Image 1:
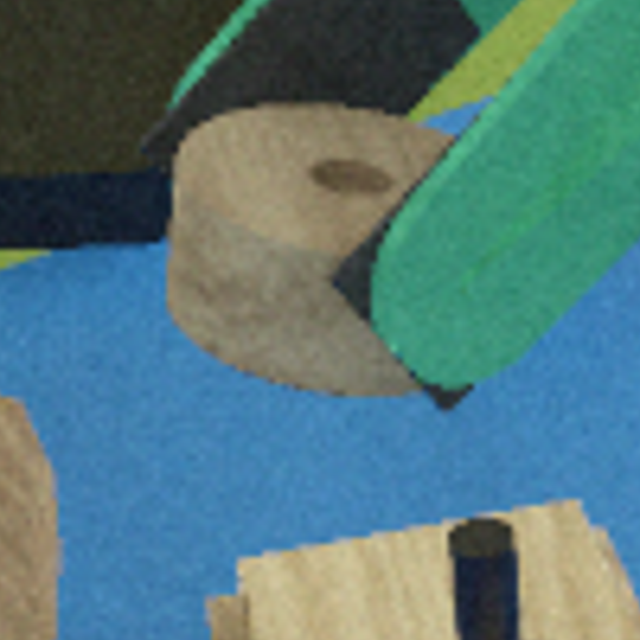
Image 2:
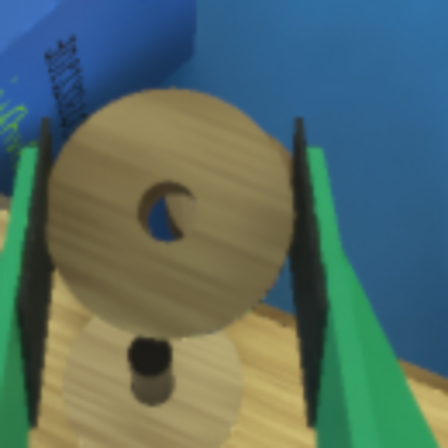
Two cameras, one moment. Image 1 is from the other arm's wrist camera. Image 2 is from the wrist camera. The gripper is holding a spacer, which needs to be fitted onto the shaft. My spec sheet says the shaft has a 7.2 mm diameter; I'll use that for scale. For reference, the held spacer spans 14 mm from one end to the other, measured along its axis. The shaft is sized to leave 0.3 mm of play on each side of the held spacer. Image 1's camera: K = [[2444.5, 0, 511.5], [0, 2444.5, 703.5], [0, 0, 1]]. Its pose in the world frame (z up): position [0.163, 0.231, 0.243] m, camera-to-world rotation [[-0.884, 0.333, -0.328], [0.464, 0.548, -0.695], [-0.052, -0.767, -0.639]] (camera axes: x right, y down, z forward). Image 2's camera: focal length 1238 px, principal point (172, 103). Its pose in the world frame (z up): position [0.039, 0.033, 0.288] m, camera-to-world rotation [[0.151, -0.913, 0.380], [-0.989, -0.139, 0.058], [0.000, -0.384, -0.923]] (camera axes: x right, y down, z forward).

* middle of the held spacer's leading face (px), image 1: (332, 313)
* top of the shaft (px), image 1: (481, 536)
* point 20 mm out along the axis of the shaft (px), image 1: (469, 373)
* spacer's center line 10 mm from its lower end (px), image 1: (345, 218)
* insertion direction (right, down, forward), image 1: [0.05, 0.77, 0.64]
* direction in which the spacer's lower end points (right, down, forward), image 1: [-0.16, 0.79, 0.58]
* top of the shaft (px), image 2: (150, 354)
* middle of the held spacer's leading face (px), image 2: (176, 221)
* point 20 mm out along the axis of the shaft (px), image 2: (147, 326)
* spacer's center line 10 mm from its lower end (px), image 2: (170, 214)
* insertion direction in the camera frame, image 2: [0.00, 0.38, 0.92]
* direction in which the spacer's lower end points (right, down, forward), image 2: [0.08, 0.18, 0.98]
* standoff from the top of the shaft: 30.0 mm
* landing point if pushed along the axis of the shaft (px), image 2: (175, 276)
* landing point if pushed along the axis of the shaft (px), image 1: (361, 565)

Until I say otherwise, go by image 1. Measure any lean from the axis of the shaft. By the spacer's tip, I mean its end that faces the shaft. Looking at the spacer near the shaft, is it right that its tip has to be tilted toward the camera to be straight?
No

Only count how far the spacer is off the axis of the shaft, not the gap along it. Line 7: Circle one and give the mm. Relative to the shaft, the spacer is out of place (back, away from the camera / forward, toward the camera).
Forward, toward the camera, 3.1 mm

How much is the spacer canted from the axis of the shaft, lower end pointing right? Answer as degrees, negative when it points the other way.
-13

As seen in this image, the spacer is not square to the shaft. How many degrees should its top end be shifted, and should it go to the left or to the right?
13 degrees, to the left
